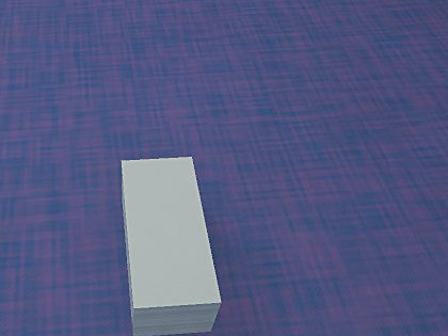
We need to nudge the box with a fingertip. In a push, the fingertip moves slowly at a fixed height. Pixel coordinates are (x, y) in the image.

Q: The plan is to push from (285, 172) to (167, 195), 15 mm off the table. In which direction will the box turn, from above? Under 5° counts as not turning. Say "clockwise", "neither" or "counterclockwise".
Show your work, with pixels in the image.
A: In the image, it goes mostly left.
The center of mass is at (163, 242). Projected to the push's height, it's at (164, 238).
The push's line passes above the center of mass.
Pushing left, above the center of mass, turns it counterclockwise.
Answer: counterclockwise
